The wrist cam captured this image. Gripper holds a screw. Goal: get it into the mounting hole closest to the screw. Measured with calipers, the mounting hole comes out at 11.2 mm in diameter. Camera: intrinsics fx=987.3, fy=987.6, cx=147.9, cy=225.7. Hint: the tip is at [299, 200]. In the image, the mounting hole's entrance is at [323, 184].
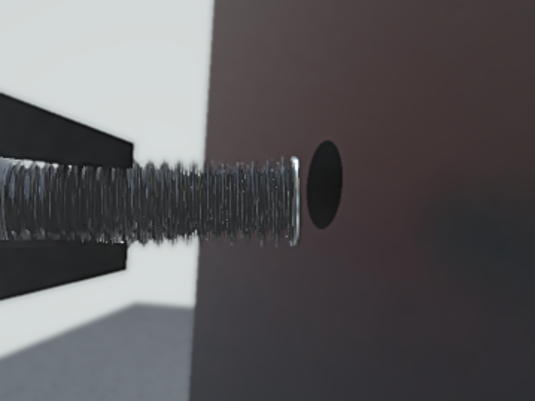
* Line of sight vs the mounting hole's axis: 67°
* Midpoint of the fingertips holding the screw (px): [105, 205]
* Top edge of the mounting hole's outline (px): [327, 140]
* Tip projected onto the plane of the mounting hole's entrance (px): [381, 206]
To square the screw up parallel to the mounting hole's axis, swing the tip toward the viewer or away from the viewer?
Away
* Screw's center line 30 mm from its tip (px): [24, 205]
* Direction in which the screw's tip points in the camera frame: [1.00, -0.01, -0.10]
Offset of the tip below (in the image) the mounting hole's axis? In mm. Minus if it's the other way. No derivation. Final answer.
2.0
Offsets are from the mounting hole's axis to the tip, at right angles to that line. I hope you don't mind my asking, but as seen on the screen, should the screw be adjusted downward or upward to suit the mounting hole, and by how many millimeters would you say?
Upward, 2.0 mm
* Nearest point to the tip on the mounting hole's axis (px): [251, 179]
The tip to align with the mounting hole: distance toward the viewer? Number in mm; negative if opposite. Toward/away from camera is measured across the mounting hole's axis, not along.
-16.0
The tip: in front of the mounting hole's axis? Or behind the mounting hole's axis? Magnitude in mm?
In front, 16.0 mm
